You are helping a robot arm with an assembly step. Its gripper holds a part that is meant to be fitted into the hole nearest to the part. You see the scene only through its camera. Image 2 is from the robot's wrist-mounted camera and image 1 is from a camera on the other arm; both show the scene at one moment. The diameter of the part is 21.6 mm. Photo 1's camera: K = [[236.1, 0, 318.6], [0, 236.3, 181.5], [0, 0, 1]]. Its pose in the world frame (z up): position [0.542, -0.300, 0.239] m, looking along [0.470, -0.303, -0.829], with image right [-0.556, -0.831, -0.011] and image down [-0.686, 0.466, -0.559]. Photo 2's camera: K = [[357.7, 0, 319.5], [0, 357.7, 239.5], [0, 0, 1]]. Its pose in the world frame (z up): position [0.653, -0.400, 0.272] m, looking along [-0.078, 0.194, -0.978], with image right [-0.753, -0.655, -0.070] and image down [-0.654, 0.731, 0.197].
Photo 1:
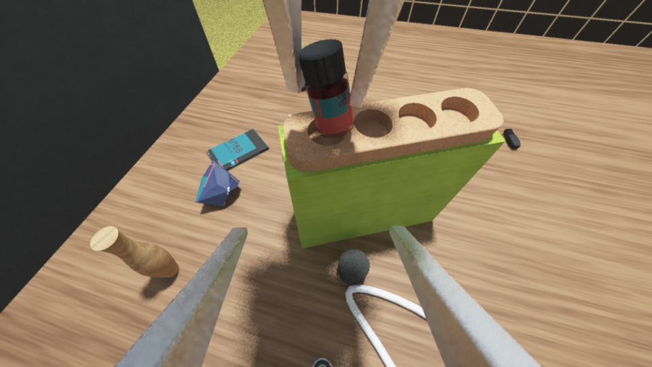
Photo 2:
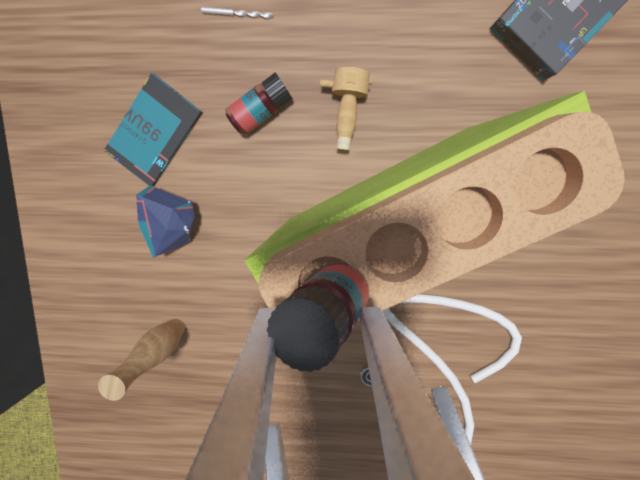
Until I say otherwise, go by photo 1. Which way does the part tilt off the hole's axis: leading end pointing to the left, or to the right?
right
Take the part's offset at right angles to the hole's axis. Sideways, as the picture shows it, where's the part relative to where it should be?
Too far right
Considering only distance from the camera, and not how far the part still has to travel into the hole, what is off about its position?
It is too close to the camera
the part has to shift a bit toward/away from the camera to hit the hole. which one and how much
away, 1.3 mm
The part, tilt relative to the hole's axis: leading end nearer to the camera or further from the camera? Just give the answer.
nearer
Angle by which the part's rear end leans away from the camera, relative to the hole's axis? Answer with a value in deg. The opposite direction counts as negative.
+9
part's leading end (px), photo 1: x=336, y=128
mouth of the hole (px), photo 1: x=327, y=130
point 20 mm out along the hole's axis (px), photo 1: x=328, y=104
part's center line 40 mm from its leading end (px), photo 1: x=321, y=59
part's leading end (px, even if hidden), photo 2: x=342, y=289
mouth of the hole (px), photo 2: x=327, y=285
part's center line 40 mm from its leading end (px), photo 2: x=307, y=329
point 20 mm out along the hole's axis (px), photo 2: x=327, y=307
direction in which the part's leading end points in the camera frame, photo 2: [0.30, -0.14, 0.94]
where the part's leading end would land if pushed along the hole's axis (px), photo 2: x=342, y=286
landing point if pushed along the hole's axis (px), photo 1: x=335, y=132
